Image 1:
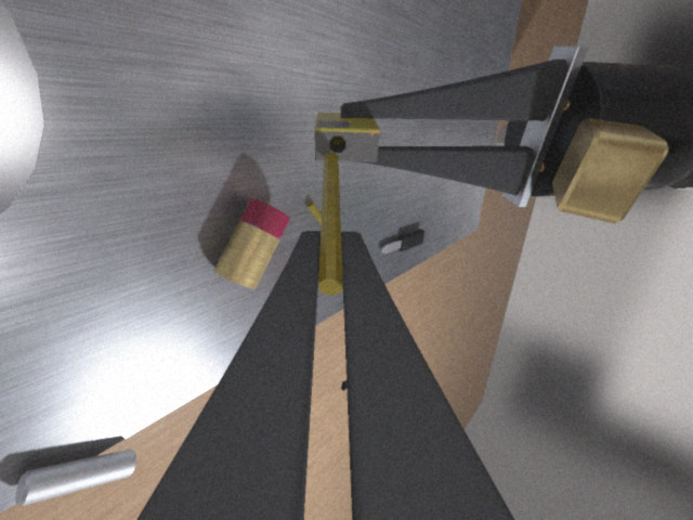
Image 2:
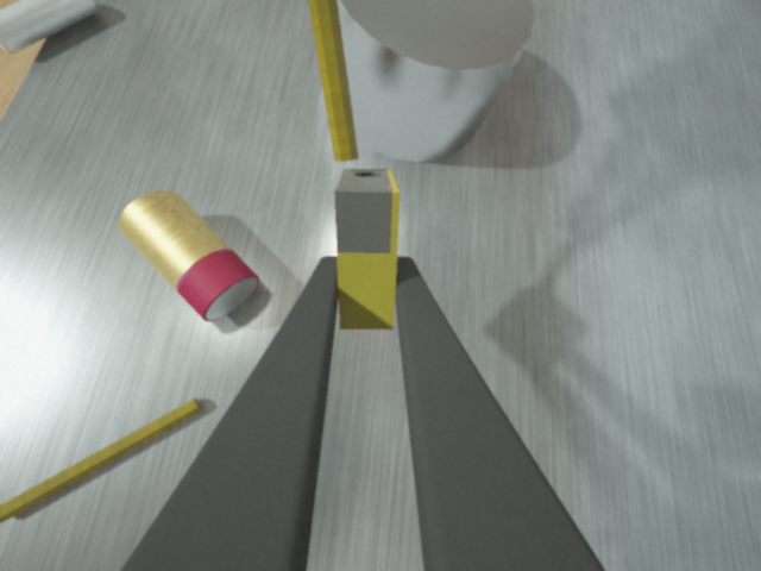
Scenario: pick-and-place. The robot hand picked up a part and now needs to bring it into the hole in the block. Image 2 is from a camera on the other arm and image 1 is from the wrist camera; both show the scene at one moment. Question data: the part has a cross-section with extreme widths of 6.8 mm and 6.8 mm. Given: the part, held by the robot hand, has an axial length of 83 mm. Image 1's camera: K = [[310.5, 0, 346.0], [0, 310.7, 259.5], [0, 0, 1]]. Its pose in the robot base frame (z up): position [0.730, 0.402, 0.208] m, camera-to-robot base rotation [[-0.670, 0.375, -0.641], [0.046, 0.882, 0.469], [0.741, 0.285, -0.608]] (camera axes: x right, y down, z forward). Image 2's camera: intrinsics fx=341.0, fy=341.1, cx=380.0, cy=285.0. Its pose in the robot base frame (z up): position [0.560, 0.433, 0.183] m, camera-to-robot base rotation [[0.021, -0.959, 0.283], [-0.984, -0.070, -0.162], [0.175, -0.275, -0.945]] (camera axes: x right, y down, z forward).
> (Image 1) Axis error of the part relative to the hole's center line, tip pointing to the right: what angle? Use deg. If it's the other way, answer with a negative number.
0
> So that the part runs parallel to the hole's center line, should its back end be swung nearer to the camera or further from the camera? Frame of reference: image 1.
Nearer
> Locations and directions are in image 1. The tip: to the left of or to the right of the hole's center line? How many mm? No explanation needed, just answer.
3.2 mm left
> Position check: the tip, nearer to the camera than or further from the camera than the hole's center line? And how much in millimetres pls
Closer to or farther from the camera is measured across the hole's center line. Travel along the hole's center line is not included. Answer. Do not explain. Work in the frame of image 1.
6.1 mm further
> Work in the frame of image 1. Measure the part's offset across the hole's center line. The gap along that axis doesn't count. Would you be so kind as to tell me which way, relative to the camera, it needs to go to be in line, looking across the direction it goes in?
Toward the camera
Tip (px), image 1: [331, 159]
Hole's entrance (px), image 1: [337, 144]
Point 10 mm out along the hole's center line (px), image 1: [338, 150]
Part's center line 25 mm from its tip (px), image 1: [331, 185]
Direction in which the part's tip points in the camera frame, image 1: [-0.04, -0.67, 0.74]
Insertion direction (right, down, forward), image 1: [-0.04, -0.57, 0.82]
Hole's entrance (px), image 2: [368, 174]
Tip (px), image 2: [346, 159]
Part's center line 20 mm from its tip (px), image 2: [334, 78]
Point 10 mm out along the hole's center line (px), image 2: [368, 136]
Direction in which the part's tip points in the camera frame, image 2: [0.11, 0.87, 0.47]
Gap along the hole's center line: 3.6 mm
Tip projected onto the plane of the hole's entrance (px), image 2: [347, 172]
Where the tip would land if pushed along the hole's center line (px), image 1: [331, 157]
